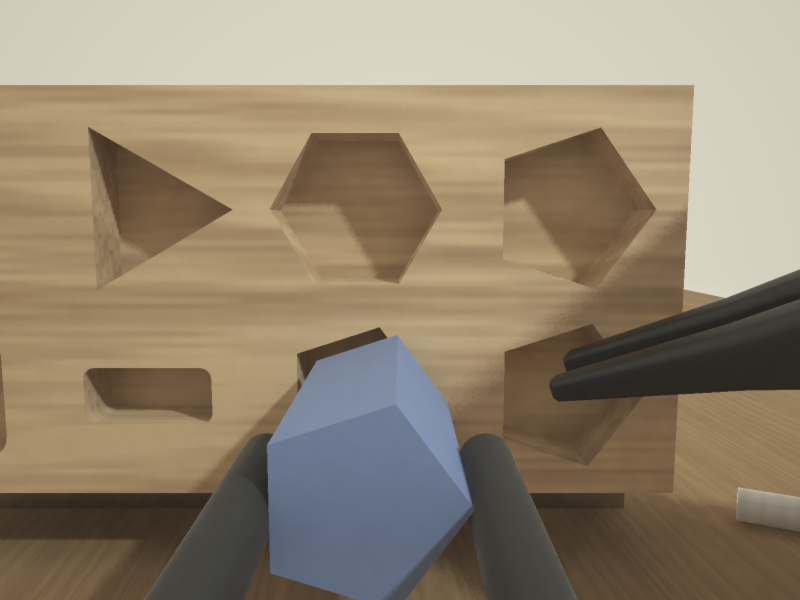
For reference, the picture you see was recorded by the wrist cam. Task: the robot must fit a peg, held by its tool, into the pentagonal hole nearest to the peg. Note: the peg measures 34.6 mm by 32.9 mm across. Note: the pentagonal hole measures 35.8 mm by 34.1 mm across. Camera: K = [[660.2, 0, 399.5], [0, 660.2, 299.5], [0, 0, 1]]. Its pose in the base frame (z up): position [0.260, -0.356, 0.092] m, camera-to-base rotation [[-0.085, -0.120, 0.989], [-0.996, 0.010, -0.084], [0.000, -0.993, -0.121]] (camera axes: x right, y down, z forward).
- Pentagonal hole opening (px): [357, 396]
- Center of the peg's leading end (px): [375, 402]
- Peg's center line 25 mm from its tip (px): [371, 433]
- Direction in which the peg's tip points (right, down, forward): [0.00, -0.12, 0.99]
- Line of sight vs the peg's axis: 16°
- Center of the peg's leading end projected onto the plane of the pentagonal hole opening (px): [375, 400]
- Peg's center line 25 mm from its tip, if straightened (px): [371, 433]
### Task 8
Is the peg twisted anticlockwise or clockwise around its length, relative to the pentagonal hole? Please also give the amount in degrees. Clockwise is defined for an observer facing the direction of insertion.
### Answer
0°
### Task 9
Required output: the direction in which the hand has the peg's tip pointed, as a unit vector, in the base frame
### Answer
[1.00, -0.08, 0.00]
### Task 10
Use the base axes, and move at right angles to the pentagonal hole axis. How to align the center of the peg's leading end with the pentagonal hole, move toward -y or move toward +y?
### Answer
+y
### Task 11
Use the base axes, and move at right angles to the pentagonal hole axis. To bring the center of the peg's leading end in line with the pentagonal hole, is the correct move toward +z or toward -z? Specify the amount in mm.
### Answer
1.1 mm +z
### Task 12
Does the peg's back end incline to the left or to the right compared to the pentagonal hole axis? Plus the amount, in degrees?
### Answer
0°
